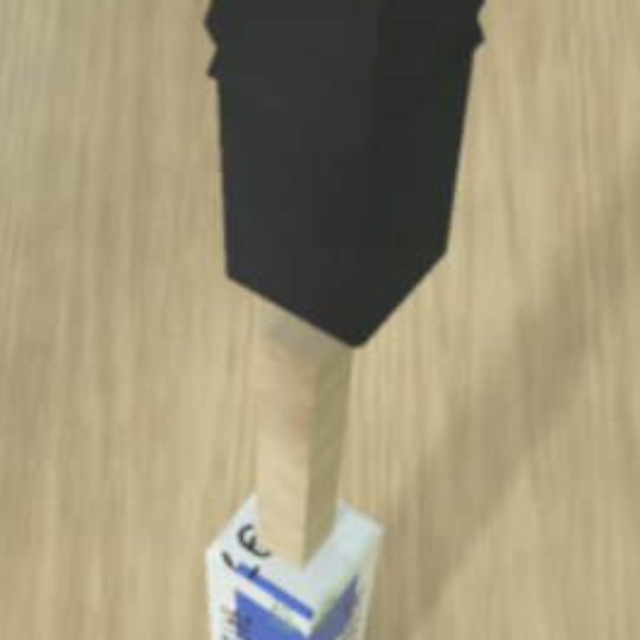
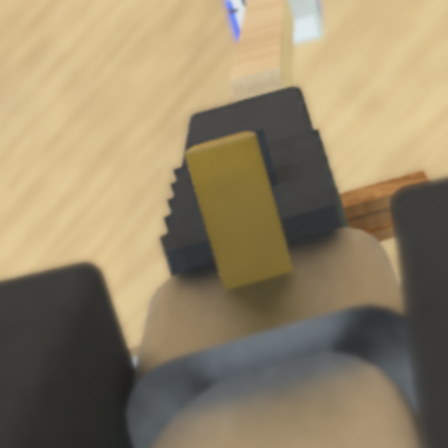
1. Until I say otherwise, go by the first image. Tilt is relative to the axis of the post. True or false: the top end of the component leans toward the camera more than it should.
False
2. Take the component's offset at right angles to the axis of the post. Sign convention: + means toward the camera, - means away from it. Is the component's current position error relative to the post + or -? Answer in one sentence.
The error is +.
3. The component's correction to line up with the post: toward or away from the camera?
Away
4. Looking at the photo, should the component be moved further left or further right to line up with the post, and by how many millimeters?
Further left, 1.7 mm
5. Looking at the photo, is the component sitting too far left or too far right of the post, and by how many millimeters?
Too far right, 1.7 mm
